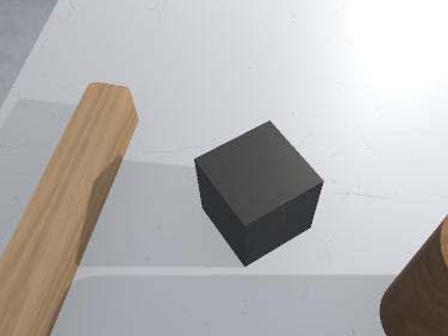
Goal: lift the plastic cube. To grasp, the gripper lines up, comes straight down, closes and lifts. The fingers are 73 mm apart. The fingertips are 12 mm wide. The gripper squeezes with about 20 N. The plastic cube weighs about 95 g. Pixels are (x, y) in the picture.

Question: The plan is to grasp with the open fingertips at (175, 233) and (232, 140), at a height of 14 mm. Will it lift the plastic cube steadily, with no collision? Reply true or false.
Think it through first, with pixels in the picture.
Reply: Way in: clear.
The fingers overlap it by 33 mm from their tips.
They meet a corner or a slope.
That's too steep for friction to hold.
Answer: false
